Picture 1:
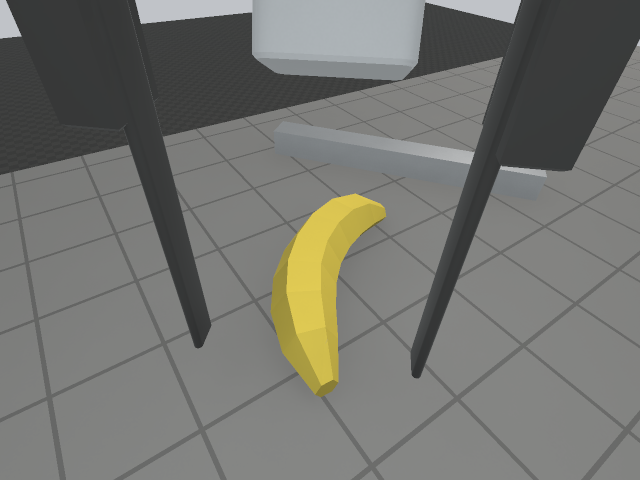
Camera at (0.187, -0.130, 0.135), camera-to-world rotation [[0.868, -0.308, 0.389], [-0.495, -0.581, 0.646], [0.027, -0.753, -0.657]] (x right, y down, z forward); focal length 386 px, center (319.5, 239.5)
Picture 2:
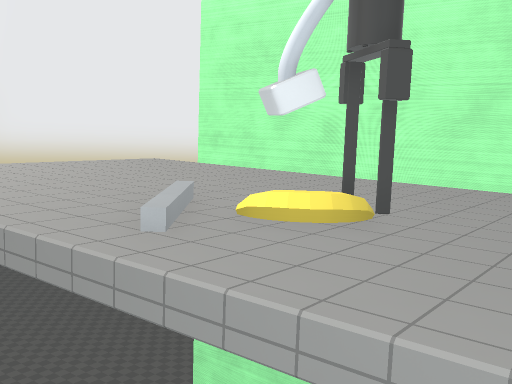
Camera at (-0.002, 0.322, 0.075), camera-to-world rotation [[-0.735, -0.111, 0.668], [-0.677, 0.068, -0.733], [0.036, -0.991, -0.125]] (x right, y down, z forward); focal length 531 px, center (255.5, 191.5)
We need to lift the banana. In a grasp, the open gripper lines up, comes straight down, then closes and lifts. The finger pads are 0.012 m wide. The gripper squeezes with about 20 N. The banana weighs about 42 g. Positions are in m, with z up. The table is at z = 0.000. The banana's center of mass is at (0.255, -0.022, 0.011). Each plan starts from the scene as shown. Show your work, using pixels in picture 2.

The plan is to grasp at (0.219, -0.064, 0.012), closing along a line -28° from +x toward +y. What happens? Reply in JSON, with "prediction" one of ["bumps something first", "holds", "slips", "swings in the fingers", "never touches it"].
Open fingertips: (350, 200) and (399, 214)
Their height above the table: 0.012 m
Way in: clear.
The fingers overlap it by 0.004 m from their tips.
They meet a corner or a slope.
That's too steep for friction to hold.
Answer: {"prediction": "slips"}

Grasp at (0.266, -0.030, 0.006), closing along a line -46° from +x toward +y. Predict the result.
Open fingertips: (297, 203) and (307, 217)
Their height above the table: 0.006 m
Way in: clear.
The fingers overlap it by 0.018 m from their tips.
Width at the pads: 0.027 m
Once gripped, the pads press on it head-on.
Weight: about 42 g
Center of mass: (307, 206), 0.006 m horizontally from the middle of where it's gripped
The pads can hold that.
Answer: It's held firmly, and lifts cleanly.

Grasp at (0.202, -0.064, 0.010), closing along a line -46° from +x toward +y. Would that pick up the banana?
Open fingertips: (379, 204) and (404, 220)
Their height above the table: 0.010 m
Way in: clear.
Between the pads: nothing. They close 0.006 m to the side of it.
Answer: No.

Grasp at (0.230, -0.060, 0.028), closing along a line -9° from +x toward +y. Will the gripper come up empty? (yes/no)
Open fingertips: (327, 181) and (397, 191)
Their height above the table: 0.028 m
Way in: clear.
Between the pads: nothing. They close 0.008 m short of it.
Answer: yes
